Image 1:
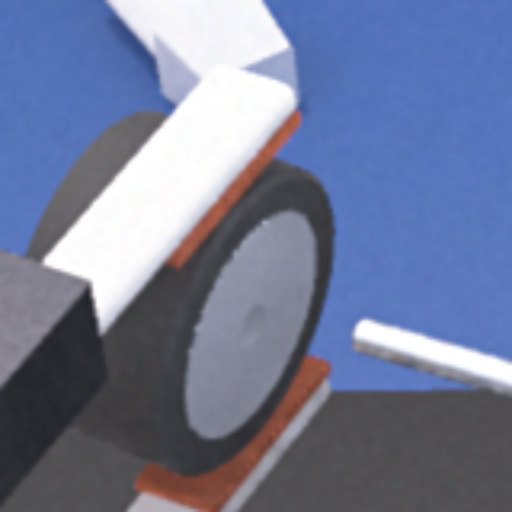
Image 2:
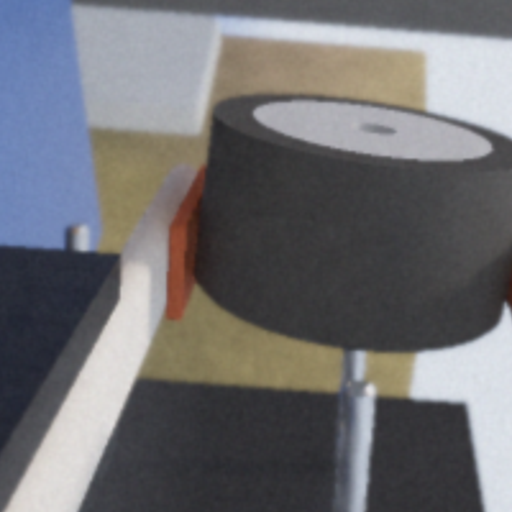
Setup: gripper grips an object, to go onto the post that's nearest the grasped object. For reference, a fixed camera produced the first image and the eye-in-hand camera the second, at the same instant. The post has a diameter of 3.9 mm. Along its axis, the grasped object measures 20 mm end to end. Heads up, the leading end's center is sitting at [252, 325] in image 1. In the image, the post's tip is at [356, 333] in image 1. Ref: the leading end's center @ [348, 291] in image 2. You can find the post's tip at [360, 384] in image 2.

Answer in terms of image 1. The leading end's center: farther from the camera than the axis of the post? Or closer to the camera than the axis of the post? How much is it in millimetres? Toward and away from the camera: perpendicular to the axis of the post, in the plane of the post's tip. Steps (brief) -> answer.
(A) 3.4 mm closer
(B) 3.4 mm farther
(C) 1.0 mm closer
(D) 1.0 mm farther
Image 1: leading end at [252, 325], post at [356, 333]
Image 2: leading end at [348, 291], post at [360, 384]
Let g be the gap along the axis, d the offset away from image 1's camera, and s the offset downward in image 1
s ≈ 2.4 mm
In image 1 it looks 11.3 mm out along the axis: 0.92 g - 0.39 d = 11.3
In image 2 it looks -2.3 mm across the axis (right is positive): -0.78 d - 0.63 s = -2.3
Solving: g = 12.7 mm, d = 1.0 mm
Answer: D
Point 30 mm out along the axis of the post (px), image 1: [118, 263]
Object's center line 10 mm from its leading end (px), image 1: [176, 294]
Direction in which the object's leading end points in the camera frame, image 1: [0.90, 0.35, -0.25]
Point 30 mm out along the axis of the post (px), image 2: [380, 150]
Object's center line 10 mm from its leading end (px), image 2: [360, 211]
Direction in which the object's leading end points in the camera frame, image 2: [-0.15, 0.97, 0.21]
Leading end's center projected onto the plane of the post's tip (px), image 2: [340, 387]
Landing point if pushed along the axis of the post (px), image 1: [353, 355]
